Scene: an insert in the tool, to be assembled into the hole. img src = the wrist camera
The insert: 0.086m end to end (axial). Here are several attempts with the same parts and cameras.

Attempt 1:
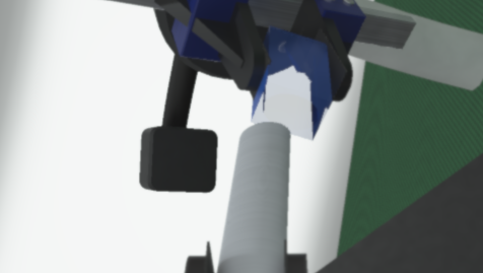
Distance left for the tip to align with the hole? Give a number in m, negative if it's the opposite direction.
-0.008
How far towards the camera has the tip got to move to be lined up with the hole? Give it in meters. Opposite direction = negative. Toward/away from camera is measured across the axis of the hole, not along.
0.001
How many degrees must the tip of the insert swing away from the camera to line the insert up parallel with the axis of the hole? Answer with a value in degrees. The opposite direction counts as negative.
-7
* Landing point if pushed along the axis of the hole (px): [265, 114]

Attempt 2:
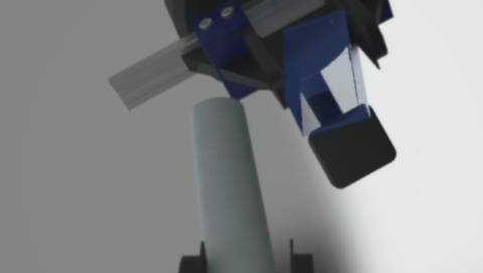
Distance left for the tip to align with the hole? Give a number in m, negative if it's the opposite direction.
-0.031
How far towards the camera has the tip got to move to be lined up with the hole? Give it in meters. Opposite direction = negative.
-0.001
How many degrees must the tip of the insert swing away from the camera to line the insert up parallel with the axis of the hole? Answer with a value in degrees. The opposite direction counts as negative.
-4
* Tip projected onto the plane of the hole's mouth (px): [218, 106]

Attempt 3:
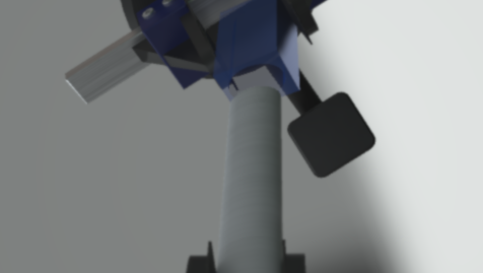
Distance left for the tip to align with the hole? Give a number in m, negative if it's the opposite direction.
0.000
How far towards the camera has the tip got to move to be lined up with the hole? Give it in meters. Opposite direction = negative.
-0.001
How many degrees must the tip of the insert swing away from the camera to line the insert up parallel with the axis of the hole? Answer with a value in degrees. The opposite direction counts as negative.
0
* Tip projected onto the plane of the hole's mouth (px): [255, 80]

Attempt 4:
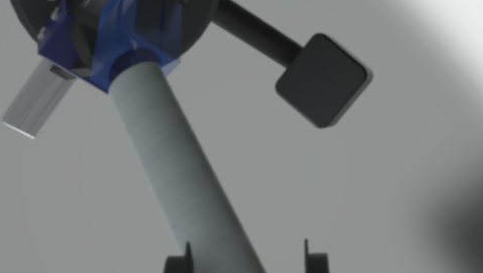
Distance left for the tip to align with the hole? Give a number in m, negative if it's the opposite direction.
0.000
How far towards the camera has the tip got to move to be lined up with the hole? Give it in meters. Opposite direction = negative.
-0.005
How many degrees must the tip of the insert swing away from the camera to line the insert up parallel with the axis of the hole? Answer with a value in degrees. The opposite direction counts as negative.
6
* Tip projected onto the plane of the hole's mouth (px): [136, 57]

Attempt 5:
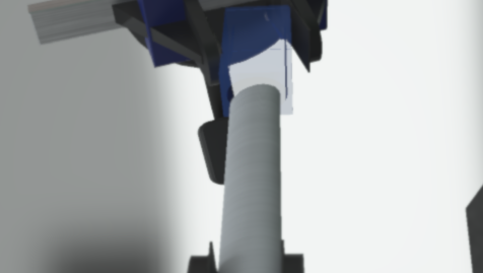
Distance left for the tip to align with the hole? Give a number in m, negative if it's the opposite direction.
0.000
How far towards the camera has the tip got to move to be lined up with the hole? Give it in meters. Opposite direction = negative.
-0.002
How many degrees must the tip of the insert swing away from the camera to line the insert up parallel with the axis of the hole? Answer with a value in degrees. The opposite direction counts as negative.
0
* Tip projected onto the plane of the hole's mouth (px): [255, 89]

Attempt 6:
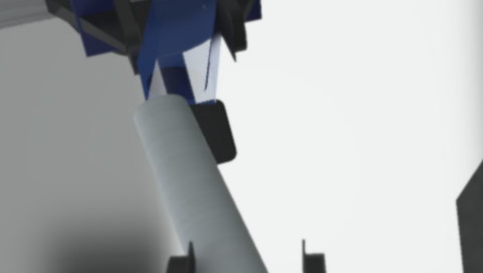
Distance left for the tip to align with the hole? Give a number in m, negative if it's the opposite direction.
-0.003
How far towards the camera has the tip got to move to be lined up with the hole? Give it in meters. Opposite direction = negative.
0.001
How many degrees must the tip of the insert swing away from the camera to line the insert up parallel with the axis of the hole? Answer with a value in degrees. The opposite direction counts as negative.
-6
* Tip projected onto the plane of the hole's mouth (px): [165, 84]

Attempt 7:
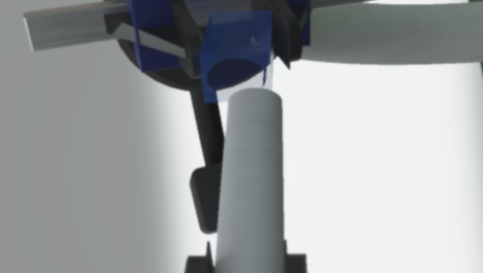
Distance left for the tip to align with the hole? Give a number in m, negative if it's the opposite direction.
0.006
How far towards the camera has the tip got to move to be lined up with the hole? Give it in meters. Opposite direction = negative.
0.001
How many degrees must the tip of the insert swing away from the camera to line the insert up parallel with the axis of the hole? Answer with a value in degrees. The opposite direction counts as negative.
11
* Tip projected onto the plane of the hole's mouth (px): [256, 83]

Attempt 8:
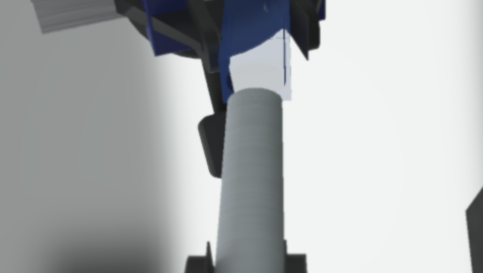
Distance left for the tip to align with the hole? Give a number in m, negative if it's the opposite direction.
0.000
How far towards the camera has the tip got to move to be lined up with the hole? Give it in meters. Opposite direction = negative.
0.000
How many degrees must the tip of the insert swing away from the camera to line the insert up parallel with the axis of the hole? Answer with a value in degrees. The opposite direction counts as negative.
0
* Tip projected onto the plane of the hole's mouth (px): [255, 80]
